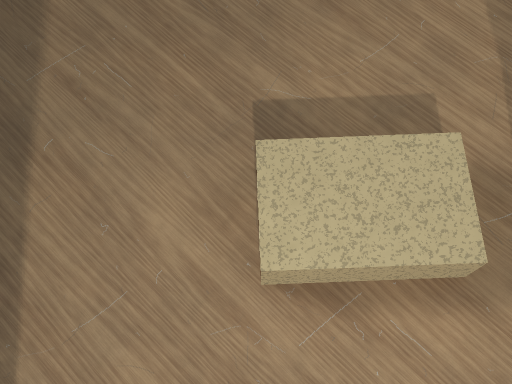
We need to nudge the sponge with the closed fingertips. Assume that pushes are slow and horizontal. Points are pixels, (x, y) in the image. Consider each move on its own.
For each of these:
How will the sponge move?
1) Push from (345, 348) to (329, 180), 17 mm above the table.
It slides, and turns clockwise by about 30° (seen from above).
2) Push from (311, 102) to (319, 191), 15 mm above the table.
It slides, and turns counterclockwise by about 20° (seen from above).
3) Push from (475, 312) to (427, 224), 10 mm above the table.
It slides, and turns counterclockwise by about 20° (seen from above).
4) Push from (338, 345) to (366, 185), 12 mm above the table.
It slides along with almost no turn.
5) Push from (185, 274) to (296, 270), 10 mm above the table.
It slides, and turns counterclockwise by about 10° (seen from above).
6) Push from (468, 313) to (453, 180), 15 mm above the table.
It slides, and turns counterclockwise by about 35° (seen from above).
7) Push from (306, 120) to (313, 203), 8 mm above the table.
It slides, and turns counterclockwise by about 20° (seen from above).
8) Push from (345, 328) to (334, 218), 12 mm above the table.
It slides, and turns clockwise by about 15° (seen from above).
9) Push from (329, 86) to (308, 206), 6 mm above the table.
It slides, and turns counterclockwise by about 25° (seen from above).
